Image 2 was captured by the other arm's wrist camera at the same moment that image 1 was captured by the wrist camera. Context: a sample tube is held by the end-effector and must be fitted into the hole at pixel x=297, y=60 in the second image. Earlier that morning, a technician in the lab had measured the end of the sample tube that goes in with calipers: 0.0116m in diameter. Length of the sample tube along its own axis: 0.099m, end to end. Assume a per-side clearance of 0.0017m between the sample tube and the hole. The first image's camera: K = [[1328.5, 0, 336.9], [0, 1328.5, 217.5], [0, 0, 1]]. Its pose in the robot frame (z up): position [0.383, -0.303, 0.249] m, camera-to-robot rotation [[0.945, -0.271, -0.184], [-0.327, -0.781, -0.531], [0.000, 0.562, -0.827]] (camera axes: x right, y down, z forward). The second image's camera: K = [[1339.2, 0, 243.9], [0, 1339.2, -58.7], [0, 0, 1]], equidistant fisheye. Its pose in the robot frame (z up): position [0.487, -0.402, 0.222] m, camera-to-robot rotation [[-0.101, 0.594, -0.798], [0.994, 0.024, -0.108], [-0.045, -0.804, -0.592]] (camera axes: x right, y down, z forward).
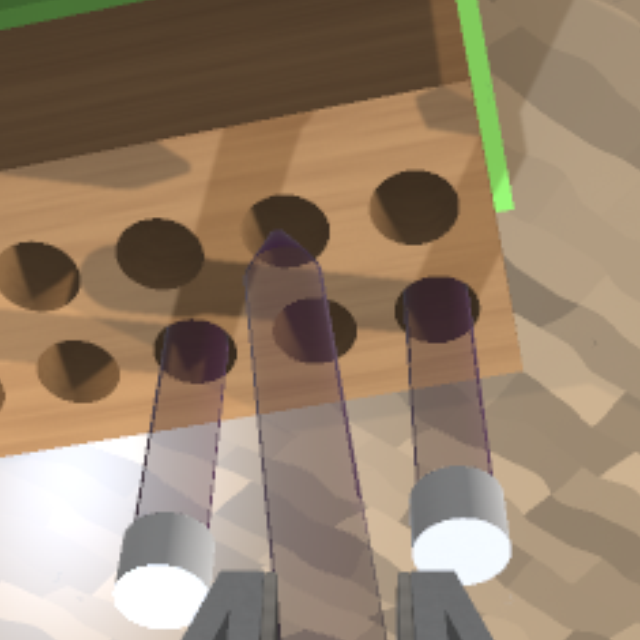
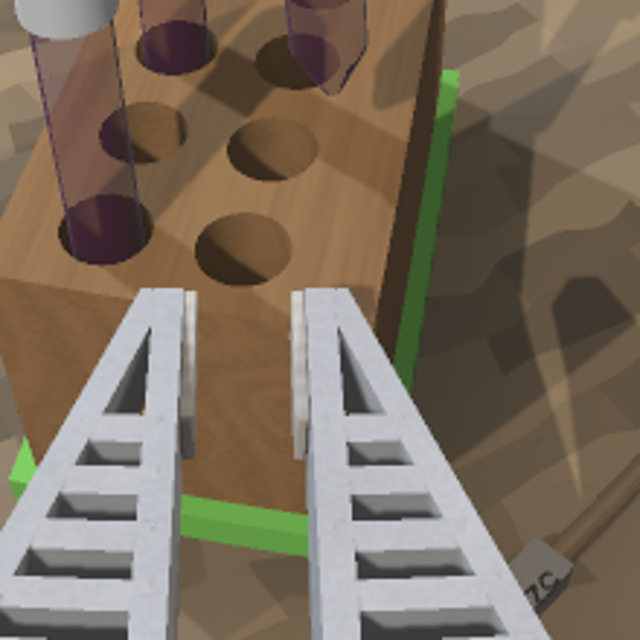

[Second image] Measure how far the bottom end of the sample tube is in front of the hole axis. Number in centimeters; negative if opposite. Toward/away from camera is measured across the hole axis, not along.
2.5
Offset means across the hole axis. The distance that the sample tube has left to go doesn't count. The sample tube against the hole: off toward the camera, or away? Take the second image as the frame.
toward the camera
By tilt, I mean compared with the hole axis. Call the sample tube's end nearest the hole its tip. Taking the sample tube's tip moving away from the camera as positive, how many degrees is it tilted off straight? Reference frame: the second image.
6°
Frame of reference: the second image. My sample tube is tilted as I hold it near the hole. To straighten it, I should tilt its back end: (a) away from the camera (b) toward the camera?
a
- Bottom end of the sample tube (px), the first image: [277, 237]
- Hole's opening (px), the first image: [159, 254]
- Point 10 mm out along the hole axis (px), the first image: [153, 290]
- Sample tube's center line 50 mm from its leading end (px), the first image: [309, 472]
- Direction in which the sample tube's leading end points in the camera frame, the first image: [-0.12, -0.56, 0.82]
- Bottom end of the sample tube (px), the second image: [332, 88]
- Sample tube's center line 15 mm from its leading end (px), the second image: [326, 21]
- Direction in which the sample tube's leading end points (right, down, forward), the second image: [0.10, 0.74, 0.67]
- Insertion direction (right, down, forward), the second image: [0.05, 0.80, 0.59]
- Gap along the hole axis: 1.7 cm
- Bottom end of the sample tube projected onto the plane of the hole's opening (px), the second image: [332, 164]
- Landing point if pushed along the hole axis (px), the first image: [281, 179]
